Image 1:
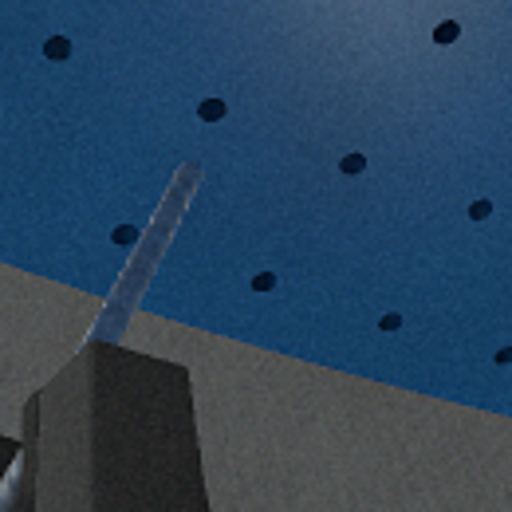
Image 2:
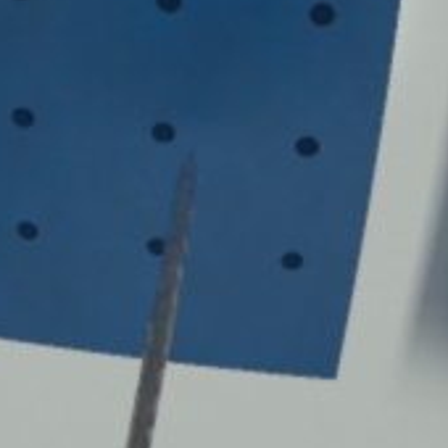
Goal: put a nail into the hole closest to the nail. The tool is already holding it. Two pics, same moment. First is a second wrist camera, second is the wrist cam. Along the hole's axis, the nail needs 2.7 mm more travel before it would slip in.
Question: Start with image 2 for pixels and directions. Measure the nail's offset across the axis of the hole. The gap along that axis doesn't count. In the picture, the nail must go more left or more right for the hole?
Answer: More left
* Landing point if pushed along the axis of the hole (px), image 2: [195, 135]
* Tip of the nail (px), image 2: [192, 150]
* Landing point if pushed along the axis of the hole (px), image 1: [191, 139]
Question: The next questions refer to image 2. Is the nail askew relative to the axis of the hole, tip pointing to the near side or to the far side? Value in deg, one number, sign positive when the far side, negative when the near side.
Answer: -24.9
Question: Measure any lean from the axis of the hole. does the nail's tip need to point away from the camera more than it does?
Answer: yes
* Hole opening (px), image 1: [212, 110]
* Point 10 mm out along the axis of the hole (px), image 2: [147, 189]
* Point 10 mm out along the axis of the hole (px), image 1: [236, 184]
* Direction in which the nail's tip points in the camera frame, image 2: [0.19, -0.77, 0.61]
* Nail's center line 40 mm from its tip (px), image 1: [56, 423]
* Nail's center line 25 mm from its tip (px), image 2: [147, 397]
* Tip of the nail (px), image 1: [197, 159]
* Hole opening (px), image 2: [163, 132]
